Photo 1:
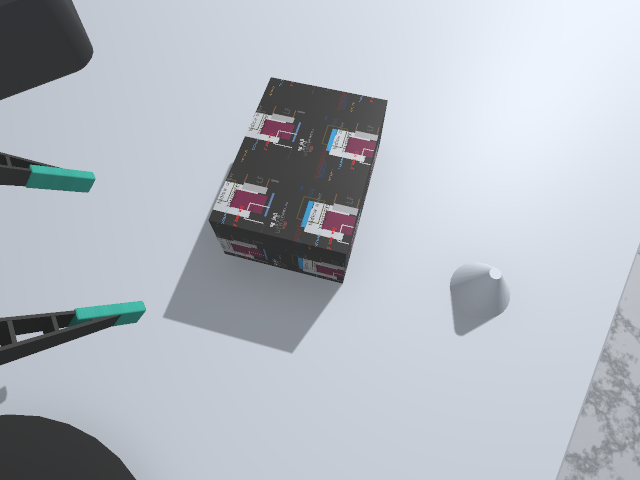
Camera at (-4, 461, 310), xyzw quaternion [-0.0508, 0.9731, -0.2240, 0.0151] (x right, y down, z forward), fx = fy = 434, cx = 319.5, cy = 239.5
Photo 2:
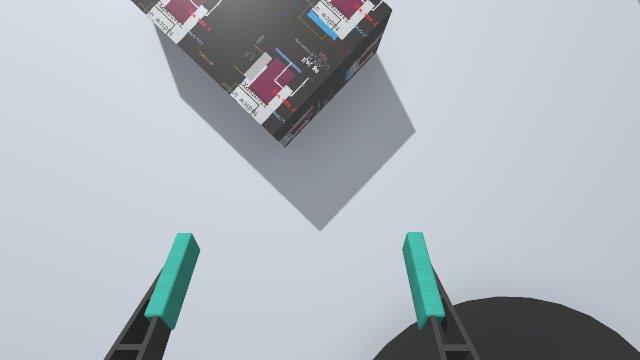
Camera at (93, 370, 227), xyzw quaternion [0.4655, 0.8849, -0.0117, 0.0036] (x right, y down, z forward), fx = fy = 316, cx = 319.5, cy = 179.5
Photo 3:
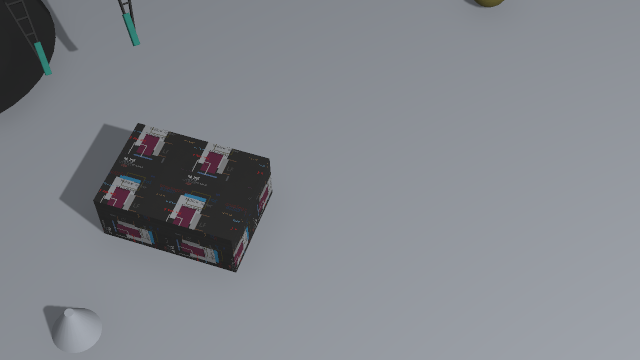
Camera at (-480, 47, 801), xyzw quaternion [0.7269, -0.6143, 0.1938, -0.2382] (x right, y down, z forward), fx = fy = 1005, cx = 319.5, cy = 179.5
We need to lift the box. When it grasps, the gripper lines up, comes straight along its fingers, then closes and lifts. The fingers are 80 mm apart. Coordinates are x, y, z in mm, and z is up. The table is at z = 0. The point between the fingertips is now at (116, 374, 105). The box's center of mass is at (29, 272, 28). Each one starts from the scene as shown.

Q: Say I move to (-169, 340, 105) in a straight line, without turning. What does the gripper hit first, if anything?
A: Nothing

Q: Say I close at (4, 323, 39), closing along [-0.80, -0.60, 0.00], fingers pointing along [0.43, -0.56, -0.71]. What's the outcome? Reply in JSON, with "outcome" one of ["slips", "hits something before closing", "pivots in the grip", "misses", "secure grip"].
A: {"outcome": "slips"}

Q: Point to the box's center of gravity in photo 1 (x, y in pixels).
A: (305, 177)

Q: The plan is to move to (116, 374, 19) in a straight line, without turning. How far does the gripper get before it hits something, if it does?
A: All the way

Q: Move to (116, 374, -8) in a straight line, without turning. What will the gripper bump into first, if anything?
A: The table

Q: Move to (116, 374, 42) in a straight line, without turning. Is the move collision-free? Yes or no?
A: Yes
